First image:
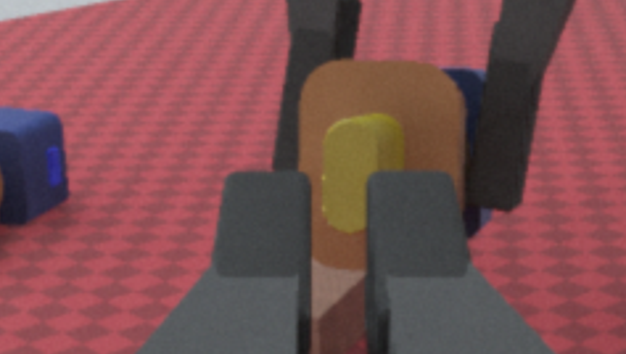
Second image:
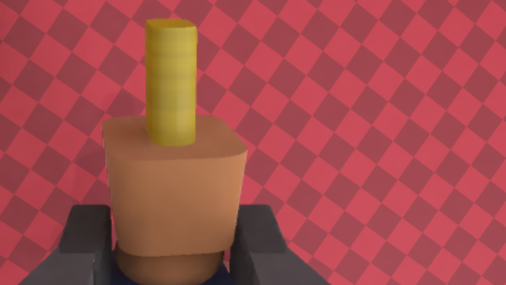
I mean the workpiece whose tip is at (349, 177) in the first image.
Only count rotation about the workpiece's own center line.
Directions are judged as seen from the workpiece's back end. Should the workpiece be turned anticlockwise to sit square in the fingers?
Yes
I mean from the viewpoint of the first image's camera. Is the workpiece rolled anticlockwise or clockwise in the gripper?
Anticlockwise
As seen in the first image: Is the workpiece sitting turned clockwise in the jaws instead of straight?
No
